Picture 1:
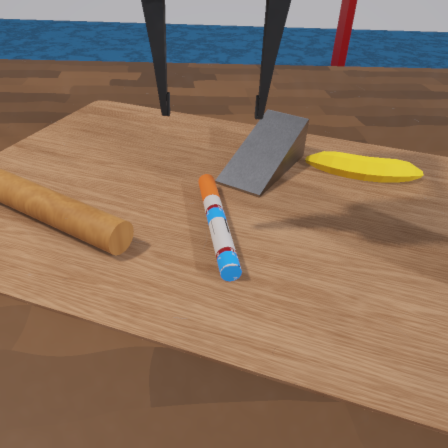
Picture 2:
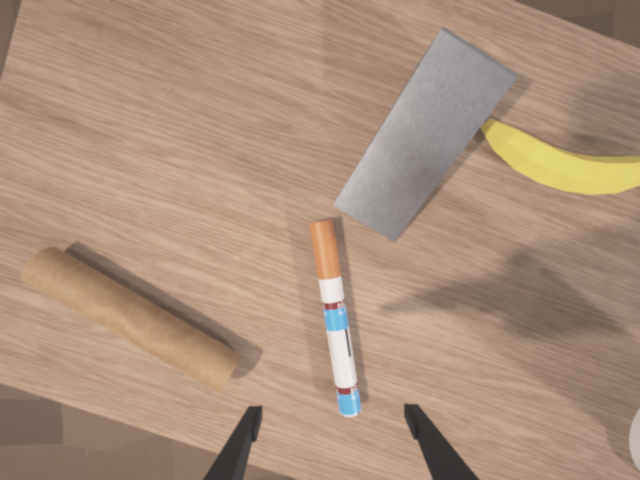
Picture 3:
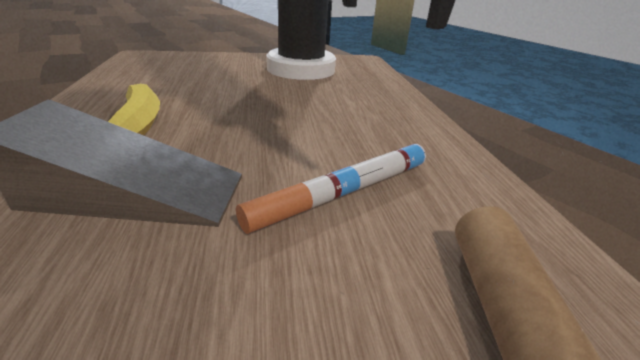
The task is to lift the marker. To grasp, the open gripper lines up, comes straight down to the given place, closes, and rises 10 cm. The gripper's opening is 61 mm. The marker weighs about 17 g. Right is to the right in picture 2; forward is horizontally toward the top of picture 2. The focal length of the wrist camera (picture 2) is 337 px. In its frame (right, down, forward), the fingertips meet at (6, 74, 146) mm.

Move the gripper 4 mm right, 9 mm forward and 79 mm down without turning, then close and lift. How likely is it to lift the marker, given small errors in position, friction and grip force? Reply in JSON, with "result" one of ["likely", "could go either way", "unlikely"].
{"result": "unlikely"}
